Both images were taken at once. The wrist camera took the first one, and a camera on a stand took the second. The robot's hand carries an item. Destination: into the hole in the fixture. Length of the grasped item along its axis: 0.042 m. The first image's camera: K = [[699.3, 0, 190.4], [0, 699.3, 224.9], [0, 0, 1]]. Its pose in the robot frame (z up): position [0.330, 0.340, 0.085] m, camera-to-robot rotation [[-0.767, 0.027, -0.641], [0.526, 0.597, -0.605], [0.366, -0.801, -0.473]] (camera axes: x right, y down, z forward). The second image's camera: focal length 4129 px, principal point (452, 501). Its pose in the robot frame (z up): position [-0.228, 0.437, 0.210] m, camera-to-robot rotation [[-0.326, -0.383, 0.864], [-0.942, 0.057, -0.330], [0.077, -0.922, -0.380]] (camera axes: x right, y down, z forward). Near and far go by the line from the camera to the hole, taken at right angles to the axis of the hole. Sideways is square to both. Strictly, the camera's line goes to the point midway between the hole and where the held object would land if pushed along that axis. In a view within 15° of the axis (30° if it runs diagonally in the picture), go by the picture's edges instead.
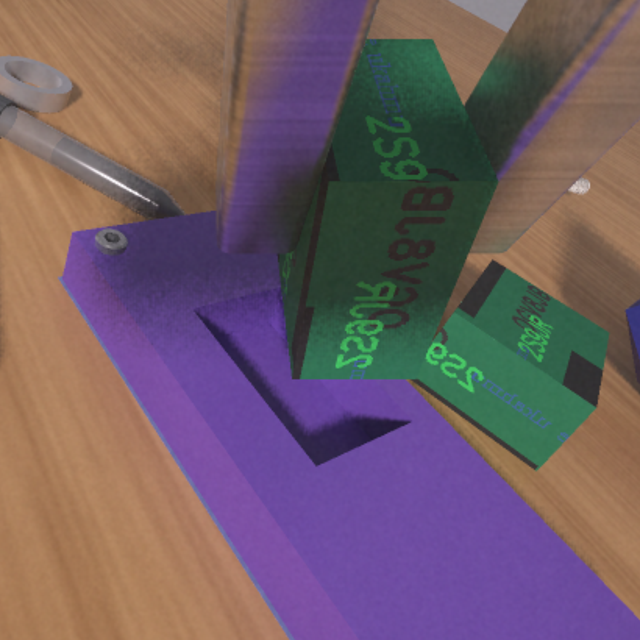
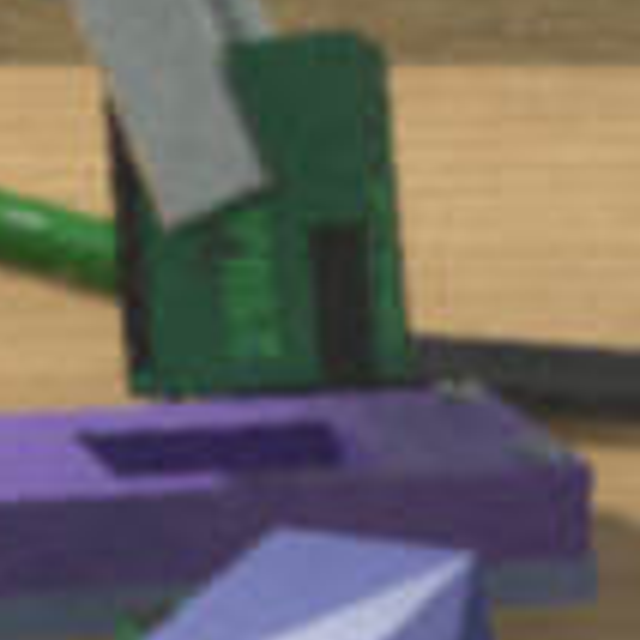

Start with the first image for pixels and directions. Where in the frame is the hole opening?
(299, 363)

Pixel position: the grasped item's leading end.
(339, 300)

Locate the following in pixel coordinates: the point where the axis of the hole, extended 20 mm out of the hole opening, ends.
(343, 277)

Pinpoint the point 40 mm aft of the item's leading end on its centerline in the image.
(383, 116)

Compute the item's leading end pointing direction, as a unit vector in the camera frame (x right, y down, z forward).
[0.00, 0.70, 0.71]

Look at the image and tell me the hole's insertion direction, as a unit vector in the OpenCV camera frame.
[-0.26, 0.79, 0.55]

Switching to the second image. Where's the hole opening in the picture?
(225, 448)

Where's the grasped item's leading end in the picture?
(272, 389)

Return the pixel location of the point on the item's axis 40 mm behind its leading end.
(246, 71)

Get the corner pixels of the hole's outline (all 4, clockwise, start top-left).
(68, 433), (329, 419), (386, 464), (115, 479)

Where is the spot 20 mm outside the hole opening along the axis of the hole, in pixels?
(228, 294)

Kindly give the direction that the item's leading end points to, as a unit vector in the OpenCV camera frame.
[0.08, 1.00, -0.03]

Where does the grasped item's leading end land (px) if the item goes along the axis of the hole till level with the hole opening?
(270, 463)

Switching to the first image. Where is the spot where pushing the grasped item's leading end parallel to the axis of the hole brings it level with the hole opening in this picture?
(319, 339)

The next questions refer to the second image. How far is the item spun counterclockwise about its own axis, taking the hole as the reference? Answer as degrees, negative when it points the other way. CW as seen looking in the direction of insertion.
-32

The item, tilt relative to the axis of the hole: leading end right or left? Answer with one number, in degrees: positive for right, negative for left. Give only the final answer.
6

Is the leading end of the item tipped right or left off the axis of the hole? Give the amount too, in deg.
right, 6 degrees

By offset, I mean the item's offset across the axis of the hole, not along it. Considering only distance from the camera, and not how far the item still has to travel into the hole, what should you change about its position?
Move it farther from the camera

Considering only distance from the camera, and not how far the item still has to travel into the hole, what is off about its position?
It is too close to the camera

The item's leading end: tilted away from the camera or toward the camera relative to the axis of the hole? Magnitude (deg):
toward, 18 degrees

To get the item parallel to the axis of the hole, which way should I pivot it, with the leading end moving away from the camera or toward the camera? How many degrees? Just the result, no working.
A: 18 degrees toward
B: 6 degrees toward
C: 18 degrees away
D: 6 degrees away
C

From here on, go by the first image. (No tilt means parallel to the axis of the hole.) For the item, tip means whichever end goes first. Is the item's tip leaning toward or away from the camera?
It's leaning away from the camera.

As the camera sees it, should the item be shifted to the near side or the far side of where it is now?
the near side

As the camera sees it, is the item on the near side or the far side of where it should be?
the far side

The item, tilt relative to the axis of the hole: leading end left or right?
right

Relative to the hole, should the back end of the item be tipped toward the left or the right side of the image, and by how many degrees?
Toward the right side, 9 degrees
